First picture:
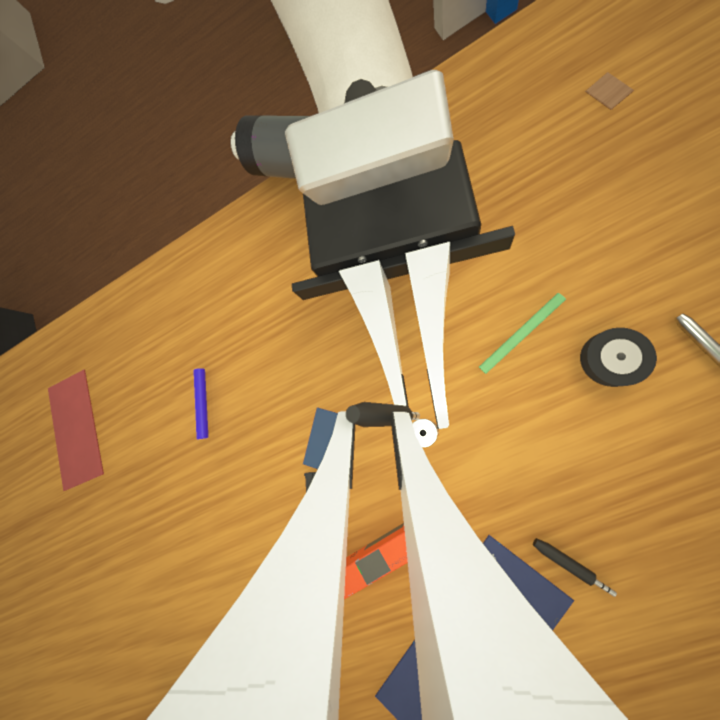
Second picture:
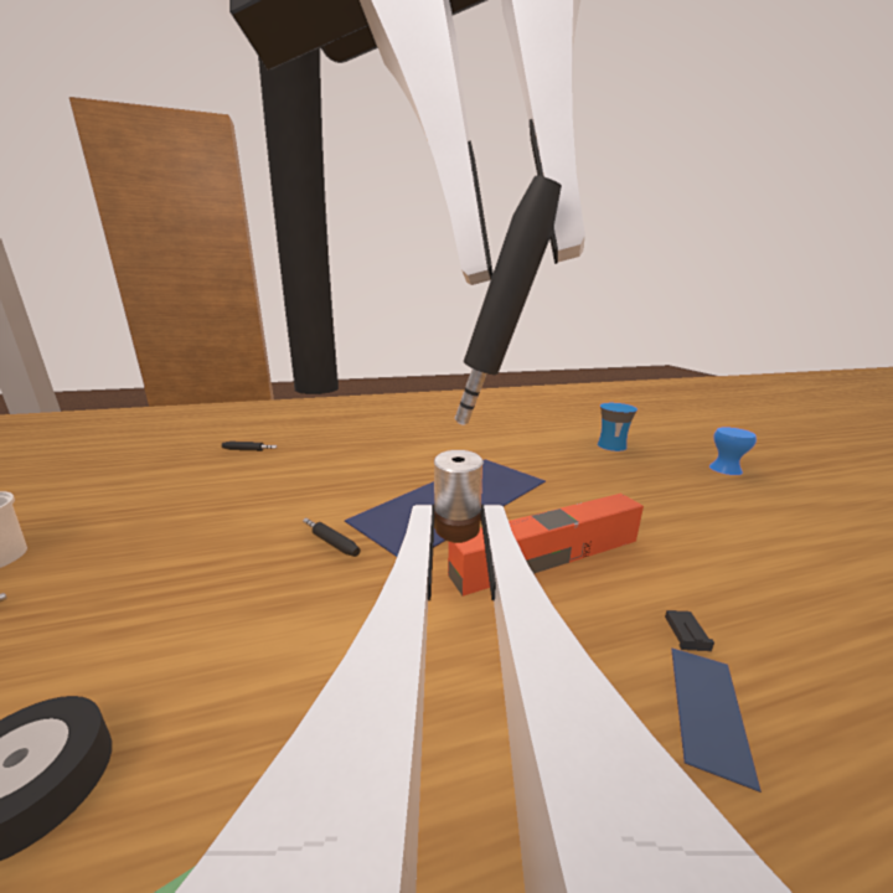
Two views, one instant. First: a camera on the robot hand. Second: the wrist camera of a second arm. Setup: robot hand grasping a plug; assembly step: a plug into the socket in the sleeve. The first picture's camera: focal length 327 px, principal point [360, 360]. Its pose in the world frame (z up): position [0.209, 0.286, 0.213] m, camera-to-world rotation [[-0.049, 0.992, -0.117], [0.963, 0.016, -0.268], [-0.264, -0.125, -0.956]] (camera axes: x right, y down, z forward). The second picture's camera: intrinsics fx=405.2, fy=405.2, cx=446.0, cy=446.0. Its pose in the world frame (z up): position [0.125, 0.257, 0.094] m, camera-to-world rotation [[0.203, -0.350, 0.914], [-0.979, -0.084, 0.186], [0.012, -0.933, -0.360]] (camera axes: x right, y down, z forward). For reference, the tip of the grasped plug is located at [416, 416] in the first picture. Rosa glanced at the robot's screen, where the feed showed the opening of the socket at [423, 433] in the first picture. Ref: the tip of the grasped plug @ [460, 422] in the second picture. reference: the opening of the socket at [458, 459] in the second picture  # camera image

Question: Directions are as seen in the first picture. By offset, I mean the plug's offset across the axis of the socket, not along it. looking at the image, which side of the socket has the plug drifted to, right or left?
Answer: left
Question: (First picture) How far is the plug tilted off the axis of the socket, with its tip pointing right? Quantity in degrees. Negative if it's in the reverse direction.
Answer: 17.7
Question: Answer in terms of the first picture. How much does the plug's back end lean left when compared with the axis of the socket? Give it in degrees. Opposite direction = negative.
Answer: 17.7
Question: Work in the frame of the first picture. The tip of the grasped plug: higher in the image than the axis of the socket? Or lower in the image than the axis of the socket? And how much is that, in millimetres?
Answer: 7.7 mm higher
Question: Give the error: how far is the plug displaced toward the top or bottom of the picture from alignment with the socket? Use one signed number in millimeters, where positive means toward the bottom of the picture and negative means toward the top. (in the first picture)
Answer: -7.7 mm
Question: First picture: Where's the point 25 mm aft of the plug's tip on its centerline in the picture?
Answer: [390, 415]
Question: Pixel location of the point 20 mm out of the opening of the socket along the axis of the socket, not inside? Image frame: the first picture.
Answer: [419, 434]
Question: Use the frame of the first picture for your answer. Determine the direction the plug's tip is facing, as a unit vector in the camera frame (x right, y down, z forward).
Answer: [0.54, 0.15, 0.83]
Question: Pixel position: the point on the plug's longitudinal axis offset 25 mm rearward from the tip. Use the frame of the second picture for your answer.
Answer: [498, 318]
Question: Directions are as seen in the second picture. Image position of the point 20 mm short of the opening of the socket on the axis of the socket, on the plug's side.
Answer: [459, 387]
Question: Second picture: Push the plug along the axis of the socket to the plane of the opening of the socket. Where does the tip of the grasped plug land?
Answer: [460, 473]
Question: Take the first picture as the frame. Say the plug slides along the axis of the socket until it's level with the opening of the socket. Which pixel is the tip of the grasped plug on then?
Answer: [419, 416]
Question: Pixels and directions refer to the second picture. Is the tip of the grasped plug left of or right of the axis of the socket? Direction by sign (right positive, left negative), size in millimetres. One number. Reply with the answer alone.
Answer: 0.5
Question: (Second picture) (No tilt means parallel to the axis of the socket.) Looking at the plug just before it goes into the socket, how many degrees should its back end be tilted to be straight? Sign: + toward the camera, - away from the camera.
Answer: -1.6°
